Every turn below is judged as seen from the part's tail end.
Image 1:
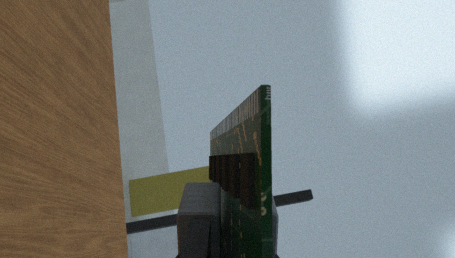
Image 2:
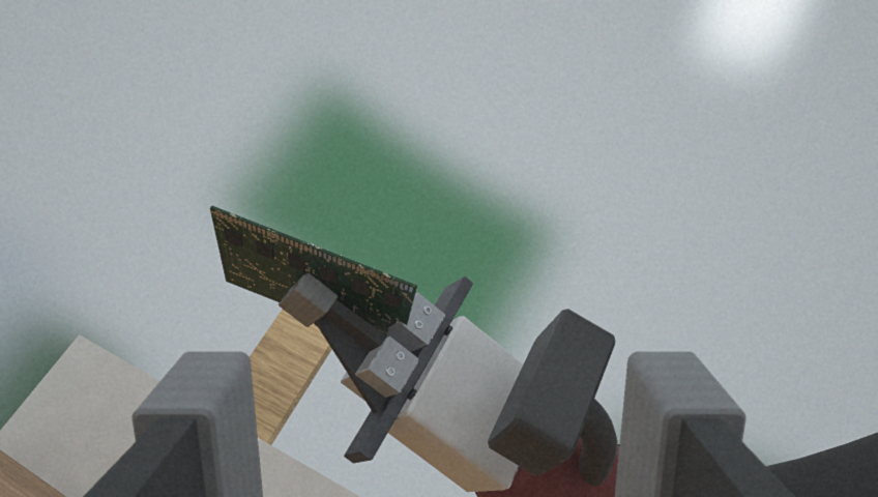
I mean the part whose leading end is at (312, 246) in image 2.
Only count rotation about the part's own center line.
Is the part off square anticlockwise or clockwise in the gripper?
Clockwise
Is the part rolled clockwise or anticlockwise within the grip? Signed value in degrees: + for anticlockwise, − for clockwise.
-8
